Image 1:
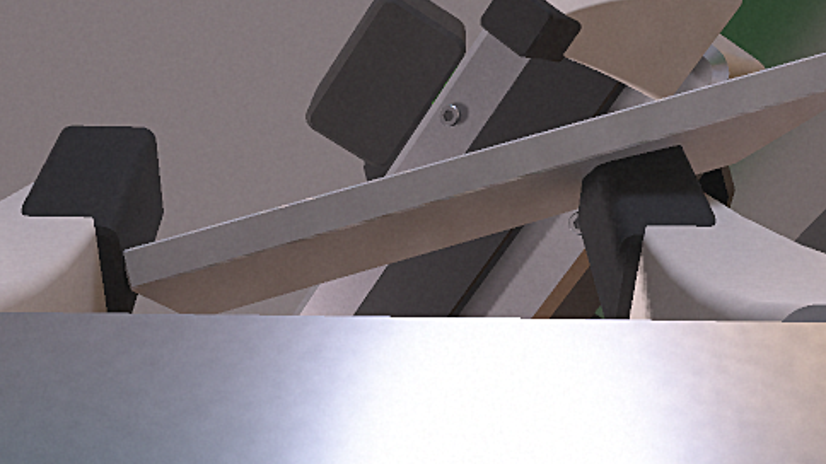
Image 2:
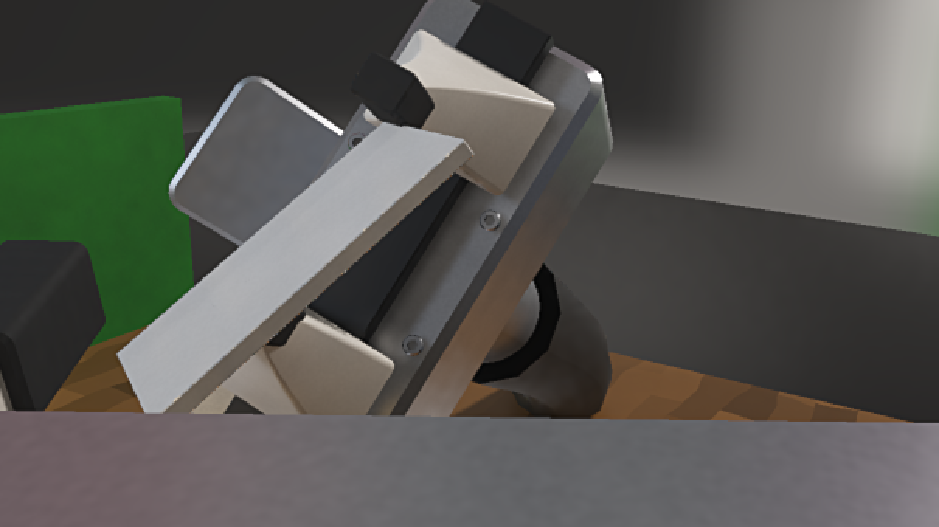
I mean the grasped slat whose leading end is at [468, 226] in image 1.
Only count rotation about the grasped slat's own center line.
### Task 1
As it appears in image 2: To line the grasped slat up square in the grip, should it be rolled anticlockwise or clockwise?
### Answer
anticlockwise
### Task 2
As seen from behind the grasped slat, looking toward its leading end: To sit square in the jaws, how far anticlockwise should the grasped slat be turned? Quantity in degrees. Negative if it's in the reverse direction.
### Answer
-17.2
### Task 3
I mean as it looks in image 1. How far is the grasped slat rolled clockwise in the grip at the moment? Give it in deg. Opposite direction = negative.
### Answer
-17.2
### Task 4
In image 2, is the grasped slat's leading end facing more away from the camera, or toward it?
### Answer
toward
